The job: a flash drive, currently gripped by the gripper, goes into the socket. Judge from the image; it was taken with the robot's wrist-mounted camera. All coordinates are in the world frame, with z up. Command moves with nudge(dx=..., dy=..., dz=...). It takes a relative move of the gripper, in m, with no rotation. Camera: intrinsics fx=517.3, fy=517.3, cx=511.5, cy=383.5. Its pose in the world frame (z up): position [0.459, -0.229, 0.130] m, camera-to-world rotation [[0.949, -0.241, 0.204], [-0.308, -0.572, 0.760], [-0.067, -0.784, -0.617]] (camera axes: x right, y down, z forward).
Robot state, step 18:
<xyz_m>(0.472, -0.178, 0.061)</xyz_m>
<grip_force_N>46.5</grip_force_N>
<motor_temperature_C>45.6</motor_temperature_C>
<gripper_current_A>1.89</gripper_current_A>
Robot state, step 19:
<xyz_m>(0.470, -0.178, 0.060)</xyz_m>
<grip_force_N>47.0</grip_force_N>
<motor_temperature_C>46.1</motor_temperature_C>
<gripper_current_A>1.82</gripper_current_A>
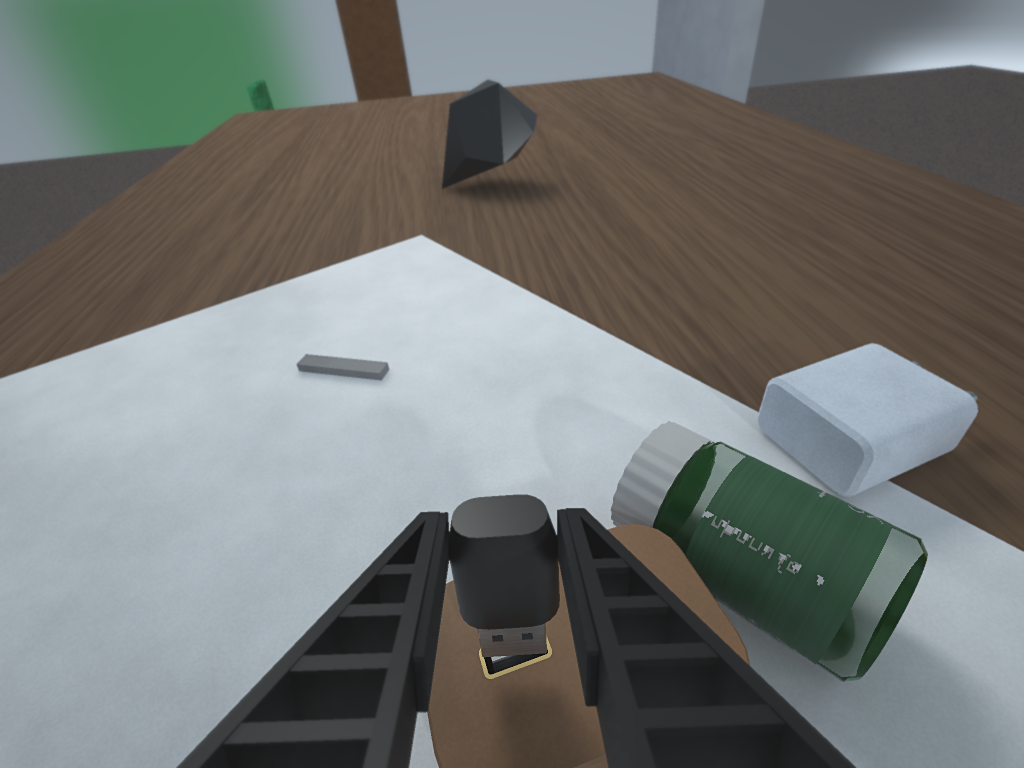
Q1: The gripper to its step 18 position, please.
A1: nudge(dx=0.002, dy=0.000, dz=0.001)

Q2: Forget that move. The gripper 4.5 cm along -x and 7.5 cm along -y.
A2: nudge(dx=-0.045, dy=-0.075, dz=0.000)
